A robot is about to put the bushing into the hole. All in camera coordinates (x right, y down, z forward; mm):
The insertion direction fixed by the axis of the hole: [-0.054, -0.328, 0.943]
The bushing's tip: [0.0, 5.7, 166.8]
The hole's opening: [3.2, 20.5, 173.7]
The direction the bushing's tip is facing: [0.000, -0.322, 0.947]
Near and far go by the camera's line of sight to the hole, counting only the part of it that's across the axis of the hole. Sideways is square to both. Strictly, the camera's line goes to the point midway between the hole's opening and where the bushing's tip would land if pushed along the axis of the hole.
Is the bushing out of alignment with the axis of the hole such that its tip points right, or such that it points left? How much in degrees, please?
Right, 3°
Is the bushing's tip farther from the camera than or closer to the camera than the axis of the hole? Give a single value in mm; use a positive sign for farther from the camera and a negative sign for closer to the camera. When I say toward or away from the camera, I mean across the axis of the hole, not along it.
-16.6
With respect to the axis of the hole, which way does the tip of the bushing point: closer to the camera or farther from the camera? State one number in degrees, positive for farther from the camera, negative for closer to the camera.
1
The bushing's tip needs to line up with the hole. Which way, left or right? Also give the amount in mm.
Right, 0.9 mm
